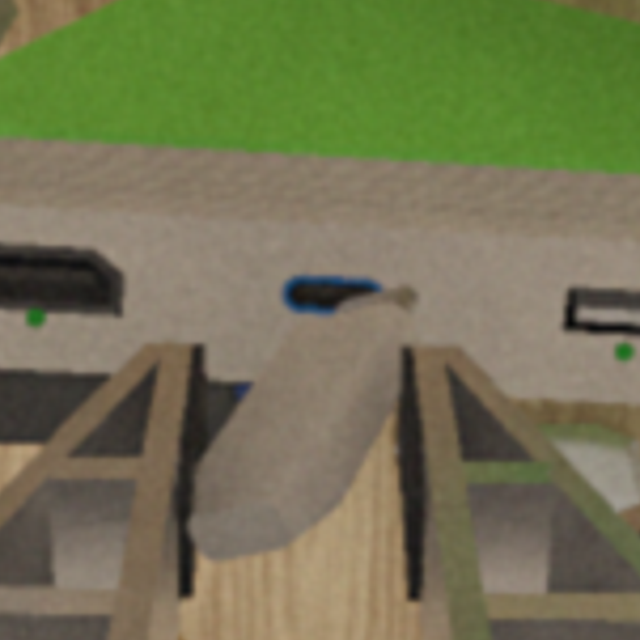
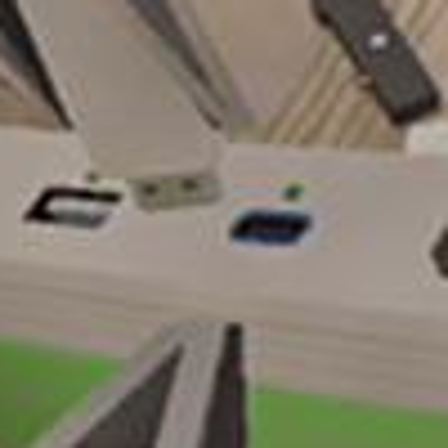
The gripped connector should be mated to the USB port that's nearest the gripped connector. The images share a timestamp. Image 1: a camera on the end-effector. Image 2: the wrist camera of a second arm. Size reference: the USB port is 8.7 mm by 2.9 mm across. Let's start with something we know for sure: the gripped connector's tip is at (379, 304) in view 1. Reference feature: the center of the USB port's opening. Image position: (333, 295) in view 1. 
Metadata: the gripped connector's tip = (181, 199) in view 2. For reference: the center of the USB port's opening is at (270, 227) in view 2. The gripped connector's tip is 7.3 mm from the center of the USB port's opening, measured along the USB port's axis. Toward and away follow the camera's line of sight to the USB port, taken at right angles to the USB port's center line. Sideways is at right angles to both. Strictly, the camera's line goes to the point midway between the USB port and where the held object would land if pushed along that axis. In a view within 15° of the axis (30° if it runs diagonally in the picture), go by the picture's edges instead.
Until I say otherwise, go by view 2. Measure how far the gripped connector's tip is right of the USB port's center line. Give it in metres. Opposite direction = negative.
-0.0051

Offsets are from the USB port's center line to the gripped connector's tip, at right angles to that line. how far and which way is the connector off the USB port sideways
5.1 mm left

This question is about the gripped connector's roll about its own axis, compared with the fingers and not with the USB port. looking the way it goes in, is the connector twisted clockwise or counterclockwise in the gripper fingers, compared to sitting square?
counterclockwise
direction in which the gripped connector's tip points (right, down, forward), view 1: [0.33, -0.34, 0.88]
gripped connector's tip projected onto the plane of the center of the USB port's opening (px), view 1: (376, 264)
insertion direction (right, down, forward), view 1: [0.01, -0.38, 0.93]

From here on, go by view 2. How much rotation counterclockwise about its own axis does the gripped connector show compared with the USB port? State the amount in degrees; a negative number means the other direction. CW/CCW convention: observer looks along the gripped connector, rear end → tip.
29

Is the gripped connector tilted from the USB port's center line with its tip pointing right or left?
left

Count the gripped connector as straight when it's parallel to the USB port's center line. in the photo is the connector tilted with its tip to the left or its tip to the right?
left
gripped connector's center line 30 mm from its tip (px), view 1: (266, 488)
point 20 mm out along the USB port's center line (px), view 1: (336, 415)

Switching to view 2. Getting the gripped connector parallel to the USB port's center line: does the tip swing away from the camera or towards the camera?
towards

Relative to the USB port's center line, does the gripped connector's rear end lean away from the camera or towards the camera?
towards
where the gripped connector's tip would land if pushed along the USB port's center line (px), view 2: (220, 253)
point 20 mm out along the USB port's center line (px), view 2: (159, 72)
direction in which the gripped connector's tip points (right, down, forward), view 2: [0.18, 0.71, 0.69]
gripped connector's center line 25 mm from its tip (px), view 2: (102, 10)

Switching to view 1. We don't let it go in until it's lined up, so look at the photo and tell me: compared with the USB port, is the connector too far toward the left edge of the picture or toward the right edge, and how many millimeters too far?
Toward the right edge, 4.2 mm
